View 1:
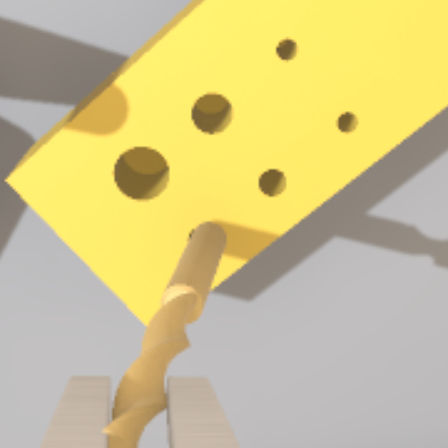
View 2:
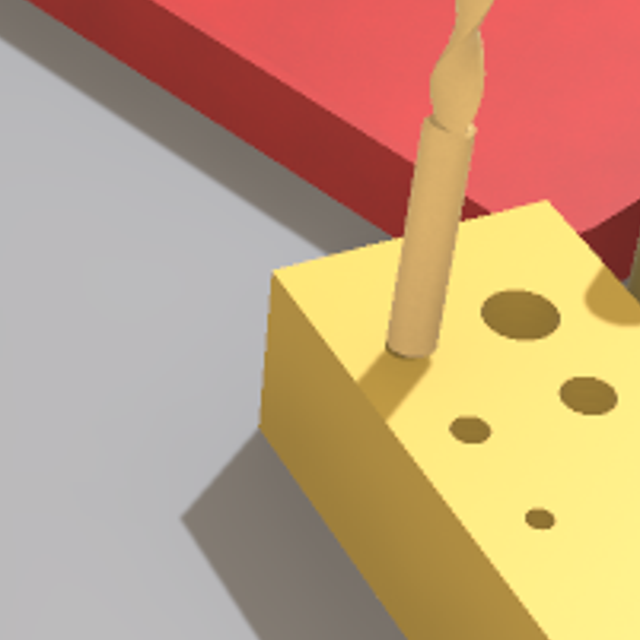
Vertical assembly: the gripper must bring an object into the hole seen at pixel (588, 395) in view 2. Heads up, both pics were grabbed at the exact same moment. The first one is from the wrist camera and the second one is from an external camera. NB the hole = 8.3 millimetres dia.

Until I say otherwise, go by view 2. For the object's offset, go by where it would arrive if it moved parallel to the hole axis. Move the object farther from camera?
No

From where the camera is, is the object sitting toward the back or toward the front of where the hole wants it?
back

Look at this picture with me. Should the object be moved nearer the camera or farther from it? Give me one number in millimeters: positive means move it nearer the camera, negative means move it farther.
+3 mm

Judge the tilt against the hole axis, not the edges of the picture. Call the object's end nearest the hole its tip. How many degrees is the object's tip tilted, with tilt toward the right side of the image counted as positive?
-2°

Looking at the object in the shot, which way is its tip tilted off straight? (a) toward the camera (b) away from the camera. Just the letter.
a

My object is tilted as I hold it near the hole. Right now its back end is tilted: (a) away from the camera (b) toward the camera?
a

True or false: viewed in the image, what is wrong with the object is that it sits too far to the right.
False

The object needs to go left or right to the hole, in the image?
Right
